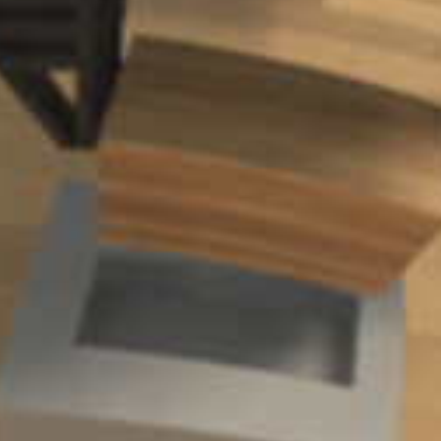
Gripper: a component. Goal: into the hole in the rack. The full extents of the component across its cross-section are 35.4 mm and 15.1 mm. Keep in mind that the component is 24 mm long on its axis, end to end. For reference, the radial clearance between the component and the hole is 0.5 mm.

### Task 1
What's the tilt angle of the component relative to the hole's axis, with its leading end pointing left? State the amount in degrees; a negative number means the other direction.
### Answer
4

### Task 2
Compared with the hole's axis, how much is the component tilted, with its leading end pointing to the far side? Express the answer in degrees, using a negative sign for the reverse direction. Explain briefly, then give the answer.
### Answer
Leading end at (250, 216)
20 mm back along its center line: (284, 135)
If it were straight, that would be at (281, 99)
The difference has a component of 28.9 px to the near side
At about 5.35 px/mm, that's 28.9 / 5.35 = 5.4 mm
Its rear end leans asin(5.4 / 20) = 16° that way, so its leading end points to the far side
Answer: 16

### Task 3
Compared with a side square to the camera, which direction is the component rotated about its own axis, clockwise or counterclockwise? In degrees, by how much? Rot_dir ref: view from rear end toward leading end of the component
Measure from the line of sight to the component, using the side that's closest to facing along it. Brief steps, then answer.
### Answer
Across its leading end, its midline runs from (110, 193) to (385, 249)
Square to the camera, that would run from (116, 176) to (381, 265)
So it's rolled about 9° counterclockwise
Answer: Counterclockwise, 9 degrees

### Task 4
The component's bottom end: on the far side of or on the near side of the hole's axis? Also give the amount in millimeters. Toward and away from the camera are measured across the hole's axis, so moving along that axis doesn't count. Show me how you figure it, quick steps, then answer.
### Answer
Leading end at (250, 216), hole at (223, 316)
Gap along the axis ≈ 11.7 mm
Pushed straight in, it lands at (236, 272)
Its miss has a component of 45.0 px to the far side
Scale that way ≈ 5.51 px/mm
Offset = 45.0 / 5.51 = 8.2 mm
Answer: Far side, 8.2 mm

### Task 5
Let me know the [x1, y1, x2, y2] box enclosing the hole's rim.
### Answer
[74, 254, 361, 389]

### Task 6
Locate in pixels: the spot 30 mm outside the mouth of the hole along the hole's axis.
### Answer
(262, 153)

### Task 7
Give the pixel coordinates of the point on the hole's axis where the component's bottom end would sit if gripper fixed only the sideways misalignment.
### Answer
(236, 260)
